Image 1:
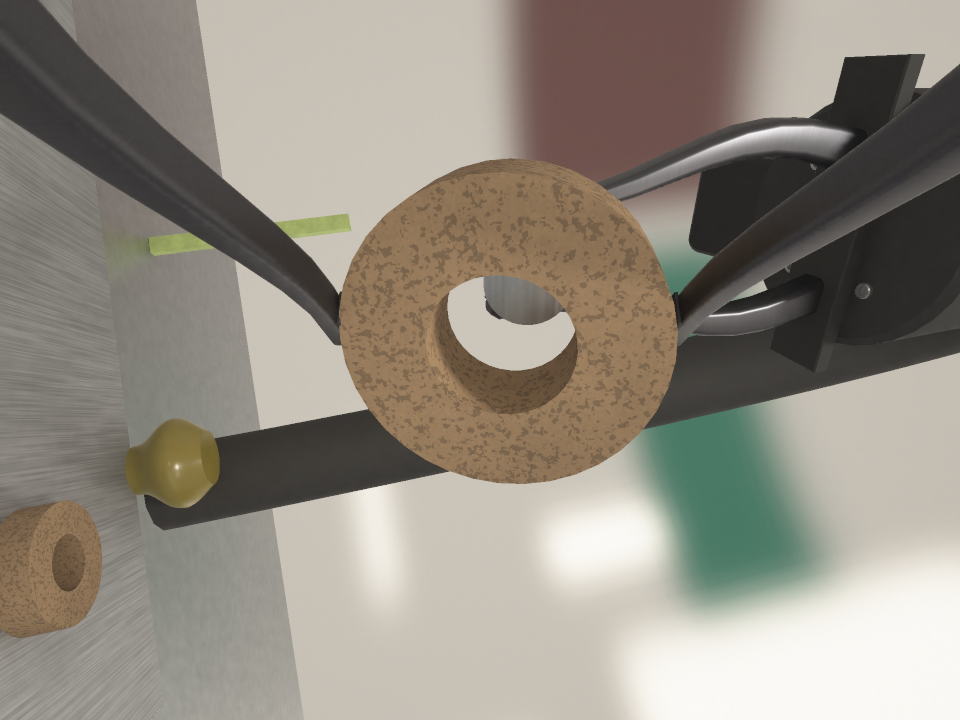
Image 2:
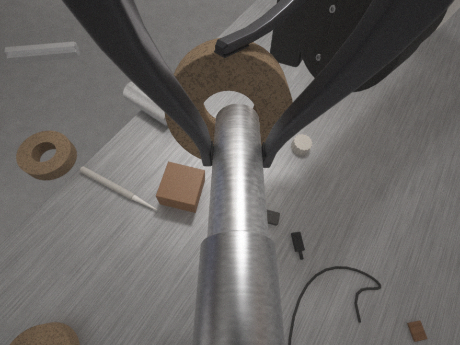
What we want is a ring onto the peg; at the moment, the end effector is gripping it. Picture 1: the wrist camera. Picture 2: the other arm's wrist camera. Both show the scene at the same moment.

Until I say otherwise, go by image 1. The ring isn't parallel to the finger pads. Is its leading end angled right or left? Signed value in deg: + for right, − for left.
+9
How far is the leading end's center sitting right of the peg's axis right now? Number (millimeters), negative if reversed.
-4.5
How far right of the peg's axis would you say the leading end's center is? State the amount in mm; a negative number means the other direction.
-4.5
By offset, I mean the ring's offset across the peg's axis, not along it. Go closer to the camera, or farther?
Closer.
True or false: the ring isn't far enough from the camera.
False
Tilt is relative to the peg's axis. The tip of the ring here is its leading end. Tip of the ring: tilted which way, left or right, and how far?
8° to the right
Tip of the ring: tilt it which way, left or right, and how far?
8° to the left
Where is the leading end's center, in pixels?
[511, 311]
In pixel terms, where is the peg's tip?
[528, 283]
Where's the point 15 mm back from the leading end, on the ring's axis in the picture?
[502, 340]
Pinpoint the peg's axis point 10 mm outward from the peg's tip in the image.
[531, 299]
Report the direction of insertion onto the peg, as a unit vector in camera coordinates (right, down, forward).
[0.02, -0.45, 0.89]
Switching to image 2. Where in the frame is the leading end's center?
[228, 117]
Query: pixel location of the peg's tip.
[237, 121]
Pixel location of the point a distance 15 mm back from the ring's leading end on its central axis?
[229, 102]
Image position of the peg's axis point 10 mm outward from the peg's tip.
[237, 107]
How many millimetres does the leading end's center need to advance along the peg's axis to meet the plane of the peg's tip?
7.0 mm
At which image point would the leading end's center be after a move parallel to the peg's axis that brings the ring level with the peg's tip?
[228, 127]
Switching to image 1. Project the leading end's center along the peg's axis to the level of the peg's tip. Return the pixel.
[510, 300]
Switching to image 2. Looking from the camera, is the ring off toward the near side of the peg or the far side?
Far side
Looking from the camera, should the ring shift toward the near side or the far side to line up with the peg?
Near side
